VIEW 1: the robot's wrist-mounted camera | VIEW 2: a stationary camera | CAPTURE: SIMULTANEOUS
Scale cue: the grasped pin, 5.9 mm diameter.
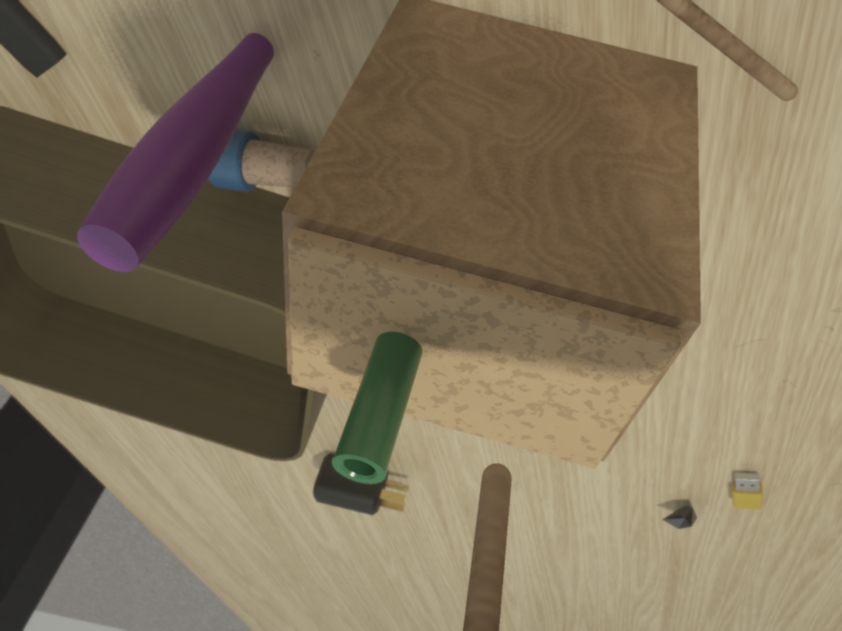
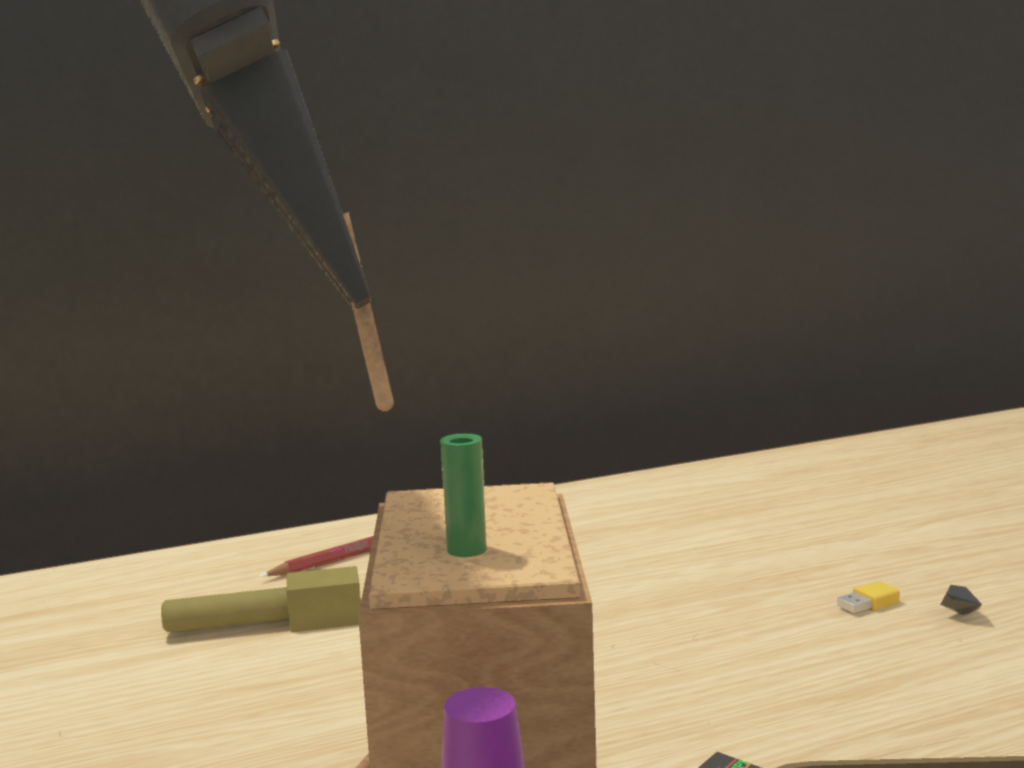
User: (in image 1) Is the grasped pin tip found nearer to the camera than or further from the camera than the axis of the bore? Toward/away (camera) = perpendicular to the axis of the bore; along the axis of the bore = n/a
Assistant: Nearer

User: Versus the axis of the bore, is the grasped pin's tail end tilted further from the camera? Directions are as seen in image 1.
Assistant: No

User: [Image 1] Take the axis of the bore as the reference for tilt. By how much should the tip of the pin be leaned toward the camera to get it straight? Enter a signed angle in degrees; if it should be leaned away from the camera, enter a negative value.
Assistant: 10°

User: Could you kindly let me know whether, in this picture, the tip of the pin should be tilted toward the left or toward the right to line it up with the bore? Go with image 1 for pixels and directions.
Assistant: The tip should be tilted toward the right.

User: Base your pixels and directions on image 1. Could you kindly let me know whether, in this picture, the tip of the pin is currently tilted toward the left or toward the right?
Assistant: The tip is tilted toward the left.
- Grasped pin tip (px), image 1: [497, 466]
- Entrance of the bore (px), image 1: [358, 469]
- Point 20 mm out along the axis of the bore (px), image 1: [331, 551]
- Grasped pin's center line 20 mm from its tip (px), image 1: [488, 556]
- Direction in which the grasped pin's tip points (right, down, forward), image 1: [0.16, -0.64, 0.75]
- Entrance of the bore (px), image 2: [461, 439]
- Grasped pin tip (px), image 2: [386, 410]
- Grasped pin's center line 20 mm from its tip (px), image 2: [372, 352]
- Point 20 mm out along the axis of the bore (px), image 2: [457, 376]
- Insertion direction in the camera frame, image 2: [0.04, 0.97, 0.23]
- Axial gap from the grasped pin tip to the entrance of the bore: 3 mm
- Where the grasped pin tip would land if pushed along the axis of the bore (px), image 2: [387, 419]
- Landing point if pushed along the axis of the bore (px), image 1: [500, 452]
